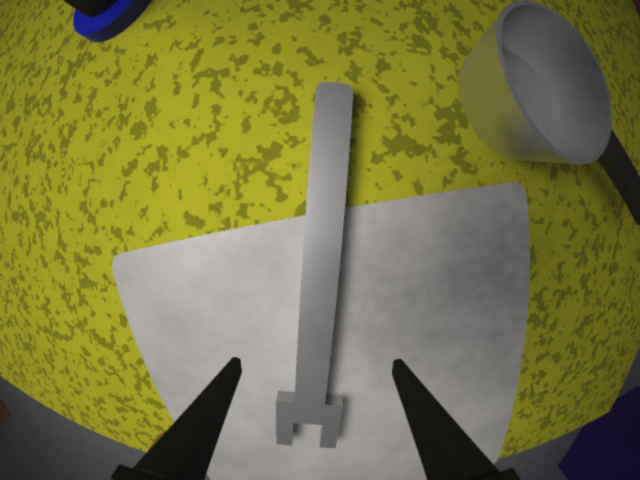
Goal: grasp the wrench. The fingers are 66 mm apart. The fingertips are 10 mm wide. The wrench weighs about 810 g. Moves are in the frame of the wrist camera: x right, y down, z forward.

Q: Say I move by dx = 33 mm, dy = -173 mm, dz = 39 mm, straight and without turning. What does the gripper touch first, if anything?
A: Nothing

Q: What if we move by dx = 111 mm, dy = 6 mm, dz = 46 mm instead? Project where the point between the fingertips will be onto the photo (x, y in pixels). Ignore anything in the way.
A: (487, 332)

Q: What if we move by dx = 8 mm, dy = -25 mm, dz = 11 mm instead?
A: (335, 308)
